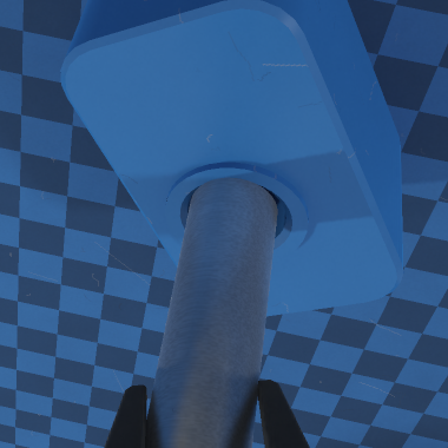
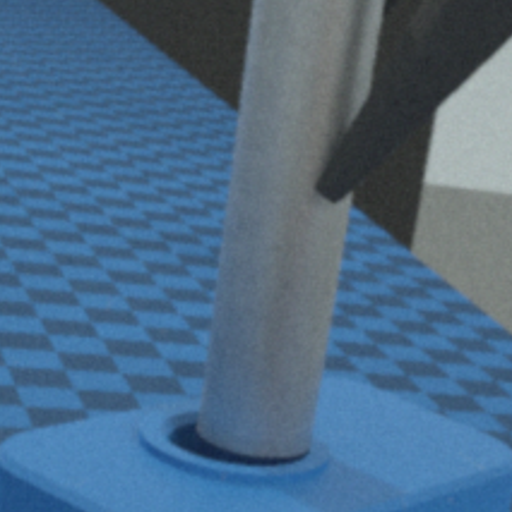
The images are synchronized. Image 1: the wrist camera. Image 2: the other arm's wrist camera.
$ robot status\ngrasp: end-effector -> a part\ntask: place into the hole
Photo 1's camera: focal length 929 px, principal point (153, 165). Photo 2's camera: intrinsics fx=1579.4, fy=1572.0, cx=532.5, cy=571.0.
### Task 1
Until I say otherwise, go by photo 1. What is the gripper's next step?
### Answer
Shift the part 3.8 mm to the far side. Then push it straight in.
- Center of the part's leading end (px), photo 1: (233, 208)
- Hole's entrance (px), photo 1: (235, 219)
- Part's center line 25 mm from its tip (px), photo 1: (220, 292)
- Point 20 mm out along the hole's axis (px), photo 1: (225, 285)
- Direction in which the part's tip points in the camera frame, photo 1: [0.17, -0.69, 0.70]
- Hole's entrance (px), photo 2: (236, 437)
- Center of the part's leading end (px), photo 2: (254, 435)
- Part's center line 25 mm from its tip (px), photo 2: (274, 303)
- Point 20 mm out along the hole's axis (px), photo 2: (251, 332)
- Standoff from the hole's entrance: 0.1 mm
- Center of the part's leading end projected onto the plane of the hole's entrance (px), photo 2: (254, 436)
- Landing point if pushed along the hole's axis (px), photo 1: (233, 208)
